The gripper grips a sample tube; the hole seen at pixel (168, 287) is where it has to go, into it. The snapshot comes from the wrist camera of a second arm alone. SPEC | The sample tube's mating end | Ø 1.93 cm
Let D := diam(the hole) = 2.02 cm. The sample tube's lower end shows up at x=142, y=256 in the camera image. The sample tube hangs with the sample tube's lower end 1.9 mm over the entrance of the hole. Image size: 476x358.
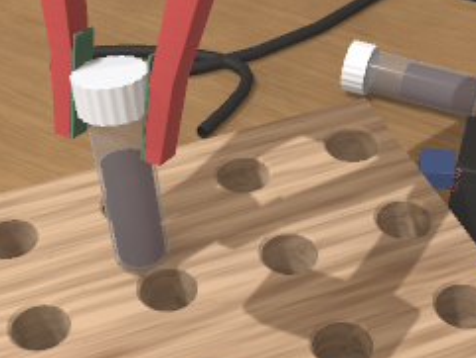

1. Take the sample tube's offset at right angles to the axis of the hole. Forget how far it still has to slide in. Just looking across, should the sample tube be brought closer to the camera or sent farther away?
closer
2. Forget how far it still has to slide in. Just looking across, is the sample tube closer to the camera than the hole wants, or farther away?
farther away
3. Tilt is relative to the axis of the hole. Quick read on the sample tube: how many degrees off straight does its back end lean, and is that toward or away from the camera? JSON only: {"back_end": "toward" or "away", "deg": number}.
{"back_end": "away", "deg": 11}
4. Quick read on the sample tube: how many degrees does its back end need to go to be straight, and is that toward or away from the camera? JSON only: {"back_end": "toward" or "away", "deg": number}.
{"back_end": "toward", "deg": 11}
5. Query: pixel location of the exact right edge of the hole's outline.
x=197, y=283
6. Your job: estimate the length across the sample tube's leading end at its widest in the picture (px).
49 px
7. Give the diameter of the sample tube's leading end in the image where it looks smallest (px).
27 px
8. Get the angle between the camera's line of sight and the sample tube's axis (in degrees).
57 deg
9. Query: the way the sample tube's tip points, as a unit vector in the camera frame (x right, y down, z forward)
[0.08, 0.73, 0.68]
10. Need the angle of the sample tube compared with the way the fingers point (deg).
13 deg
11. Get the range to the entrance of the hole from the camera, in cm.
32.6 cm
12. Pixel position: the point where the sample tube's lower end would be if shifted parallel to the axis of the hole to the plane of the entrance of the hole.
x=143, y=260
